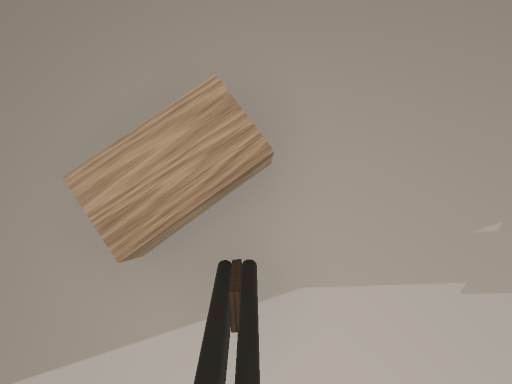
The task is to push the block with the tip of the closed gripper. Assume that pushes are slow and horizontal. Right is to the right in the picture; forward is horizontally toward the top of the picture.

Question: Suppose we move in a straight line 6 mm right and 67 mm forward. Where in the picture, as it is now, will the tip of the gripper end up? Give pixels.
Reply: (250, 149)

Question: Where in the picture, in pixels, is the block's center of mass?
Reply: (176, 170)

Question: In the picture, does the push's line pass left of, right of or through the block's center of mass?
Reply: Right of it

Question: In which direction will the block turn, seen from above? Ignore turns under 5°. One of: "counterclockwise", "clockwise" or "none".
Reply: counterclockwise
